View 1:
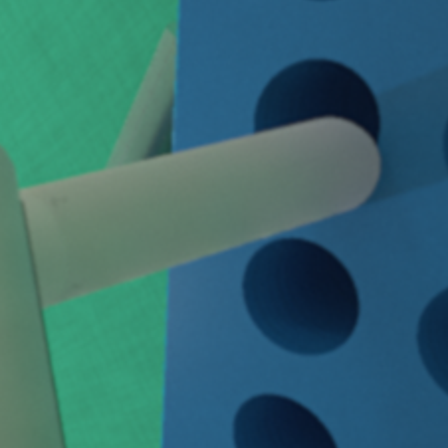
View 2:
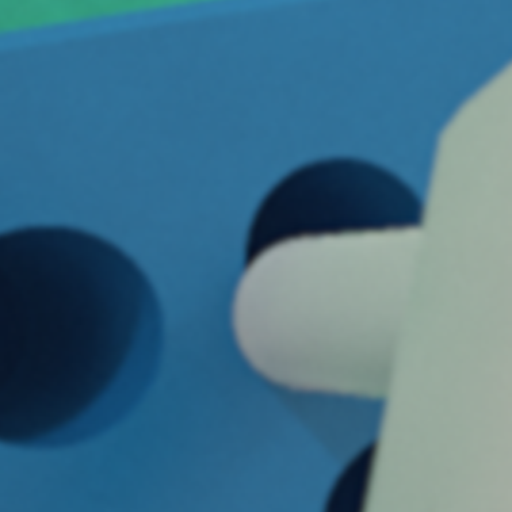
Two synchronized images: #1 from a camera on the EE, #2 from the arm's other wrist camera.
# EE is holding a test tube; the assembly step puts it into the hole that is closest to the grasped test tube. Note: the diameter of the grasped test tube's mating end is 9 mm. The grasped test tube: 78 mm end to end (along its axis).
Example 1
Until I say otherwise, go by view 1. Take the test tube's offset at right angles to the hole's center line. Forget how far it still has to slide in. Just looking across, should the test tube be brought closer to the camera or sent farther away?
farther away
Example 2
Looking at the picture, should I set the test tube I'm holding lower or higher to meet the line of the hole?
higher
